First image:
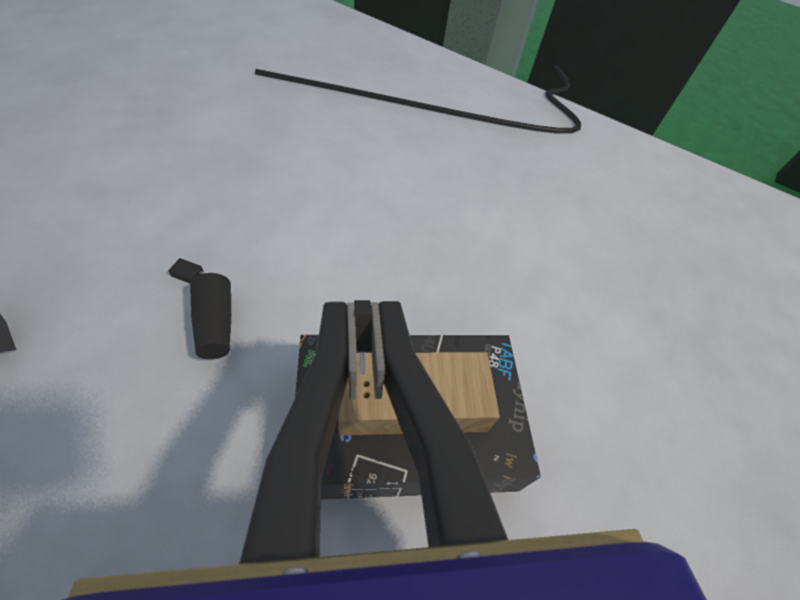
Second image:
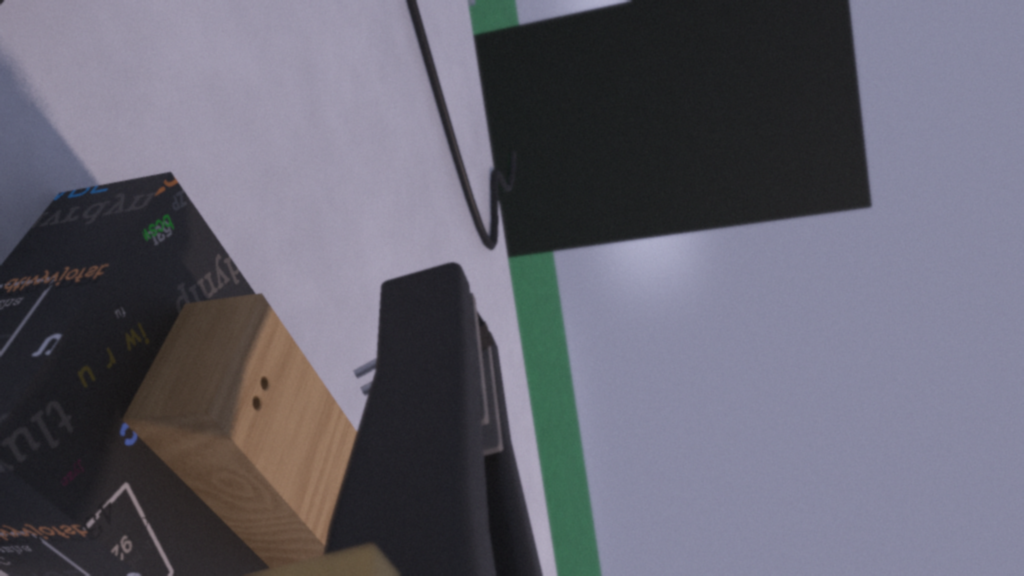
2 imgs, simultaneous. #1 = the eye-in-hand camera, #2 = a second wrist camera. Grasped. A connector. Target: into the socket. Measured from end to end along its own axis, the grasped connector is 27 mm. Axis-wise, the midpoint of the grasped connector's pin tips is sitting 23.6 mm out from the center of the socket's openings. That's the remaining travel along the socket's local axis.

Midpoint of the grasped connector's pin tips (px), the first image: (362, 369)
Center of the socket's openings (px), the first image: (366, 389)
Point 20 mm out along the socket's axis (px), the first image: (368, 368)
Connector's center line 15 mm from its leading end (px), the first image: (362, 334)
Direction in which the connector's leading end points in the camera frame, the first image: [-0.04, 0.91, 0.41]
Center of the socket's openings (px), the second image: (261, 392)
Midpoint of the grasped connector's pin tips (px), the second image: (358, 383)
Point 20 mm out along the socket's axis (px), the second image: (349, 383)
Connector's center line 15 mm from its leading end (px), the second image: (427, 345)
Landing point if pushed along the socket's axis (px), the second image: (252, 393)
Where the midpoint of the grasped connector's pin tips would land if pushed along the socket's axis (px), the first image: (360, 394)

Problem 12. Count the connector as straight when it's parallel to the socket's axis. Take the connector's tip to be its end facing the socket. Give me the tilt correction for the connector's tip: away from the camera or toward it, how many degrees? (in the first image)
Away from the camera, 31°

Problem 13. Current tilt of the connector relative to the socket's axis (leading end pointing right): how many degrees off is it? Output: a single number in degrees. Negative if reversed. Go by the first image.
+3

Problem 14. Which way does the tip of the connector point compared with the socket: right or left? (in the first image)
Right

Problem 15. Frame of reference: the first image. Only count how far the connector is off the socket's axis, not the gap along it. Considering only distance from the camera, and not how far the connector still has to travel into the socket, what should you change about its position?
Move it farther from the camera

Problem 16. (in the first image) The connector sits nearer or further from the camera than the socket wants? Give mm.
Nearer, 2.3 mm.

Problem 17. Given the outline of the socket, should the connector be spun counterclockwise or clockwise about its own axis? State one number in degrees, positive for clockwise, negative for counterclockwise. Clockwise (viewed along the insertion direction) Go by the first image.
+2

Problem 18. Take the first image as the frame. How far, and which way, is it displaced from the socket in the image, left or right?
2.2 mm left

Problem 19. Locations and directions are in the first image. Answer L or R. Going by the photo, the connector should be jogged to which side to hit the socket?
R

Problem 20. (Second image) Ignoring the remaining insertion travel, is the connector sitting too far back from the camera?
No.
